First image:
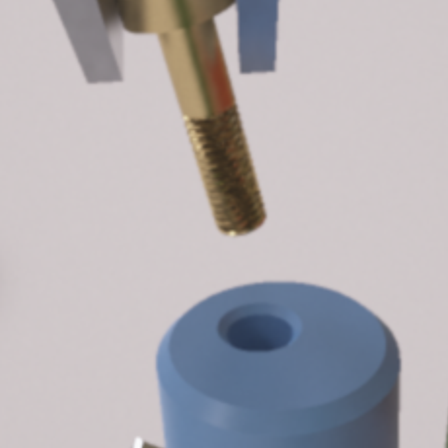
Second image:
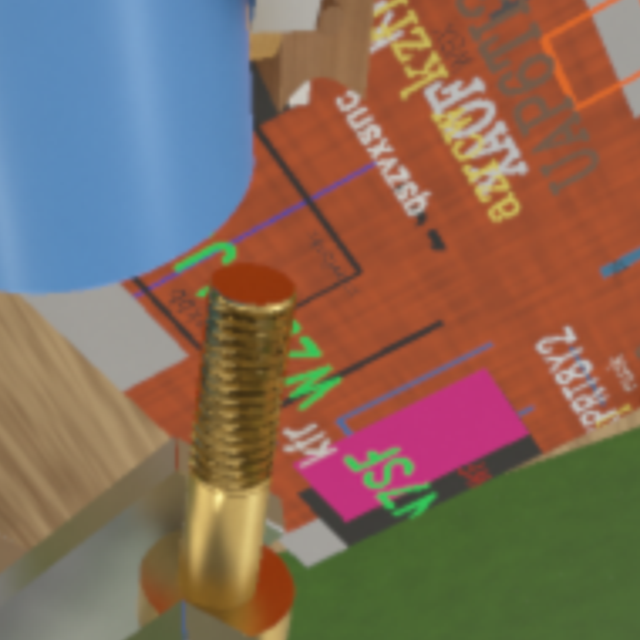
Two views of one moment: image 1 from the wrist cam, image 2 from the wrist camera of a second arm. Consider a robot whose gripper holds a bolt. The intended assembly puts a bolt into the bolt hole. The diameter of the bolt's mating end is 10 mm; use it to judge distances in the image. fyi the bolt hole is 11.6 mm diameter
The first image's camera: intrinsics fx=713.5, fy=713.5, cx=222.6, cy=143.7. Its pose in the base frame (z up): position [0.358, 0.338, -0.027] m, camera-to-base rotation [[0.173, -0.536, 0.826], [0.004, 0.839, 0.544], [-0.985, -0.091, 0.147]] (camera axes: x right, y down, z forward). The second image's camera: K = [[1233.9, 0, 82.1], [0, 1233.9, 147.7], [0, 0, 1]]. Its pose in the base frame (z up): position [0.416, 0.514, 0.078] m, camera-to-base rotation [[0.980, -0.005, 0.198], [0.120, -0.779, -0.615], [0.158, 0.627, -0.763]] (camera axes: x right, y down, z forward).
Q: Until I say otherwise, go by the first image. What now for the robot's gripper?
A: Swing the bolt's rear end 10° to the right and 9° away from the viewer, pivoting on its tip. Shift the bolt 2 mm to the right and 16 mm toward the viewer. Then push it straight in.
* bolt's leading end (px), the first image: (241, 221)
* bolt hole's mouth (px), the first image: (259, 326)
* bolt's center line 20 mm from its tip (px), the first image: (215, 128)
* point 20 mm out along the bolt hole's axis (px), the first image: (253, 220)
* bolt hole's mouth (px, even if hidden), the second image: (95, 194)
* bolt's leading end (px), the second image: (253, 283)
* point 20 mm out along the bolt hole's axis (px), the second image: (113, 333)
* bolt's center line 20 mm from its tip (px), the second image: (234, 433)
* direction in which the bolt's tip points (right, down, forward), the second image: [0.05, -0.91, -0.41]
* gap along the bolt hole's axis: 12 mm
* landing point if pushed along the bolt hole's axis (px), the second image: (249, 194)
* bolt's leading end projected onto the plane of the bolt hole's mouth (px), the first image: (245, 278)
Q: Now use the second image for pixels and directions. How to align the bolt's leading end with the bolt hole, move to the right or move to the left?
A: left
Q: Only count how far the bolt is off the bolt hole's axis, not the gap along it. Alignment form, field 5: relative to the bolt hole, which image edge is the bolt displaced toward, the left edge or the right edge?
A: Right edge
